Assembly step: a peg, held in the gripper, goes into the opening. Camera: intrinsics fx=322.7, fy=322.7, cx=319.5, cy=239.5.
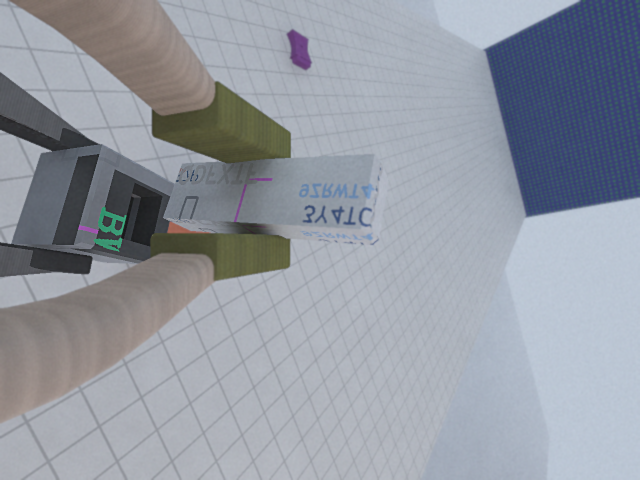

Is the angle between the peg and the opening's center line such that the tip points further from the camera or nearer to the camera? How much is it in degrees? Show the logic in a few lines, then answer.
If it were straight, the peg would be seen about 46° from end-on
It's seen about 41° from end-on
Its back end leans 46 - 41 = 5° nearer to the camera, so its tip points further from the camera
=> further, 5 degrees
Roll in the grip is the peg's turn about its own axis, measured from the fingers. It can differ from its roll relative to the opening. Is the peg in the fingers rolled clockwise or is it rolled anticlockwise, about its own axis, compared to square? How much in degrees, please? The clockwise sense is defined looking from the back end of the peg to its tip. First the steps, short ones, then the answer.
Across its tip, its midline runs from (176, 220) to (191, 175)
Square in the fingers, that would run from (182, 222) to (185, 173)
So it's rolled about 19° clockwise
=> clockwise, 19 degrees
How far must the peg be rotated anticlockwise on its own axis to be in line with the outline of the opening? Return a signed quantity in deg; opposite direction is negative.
4
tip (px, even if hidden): (183, 197)
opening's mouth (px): (143, 215)
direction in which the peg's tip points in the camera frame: [-0.89, -0.07, 0.44]
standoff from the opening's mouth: 14.6 mm
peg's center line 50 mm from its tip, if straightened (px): (344, 189)
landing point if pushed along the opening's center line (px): (147, 199)
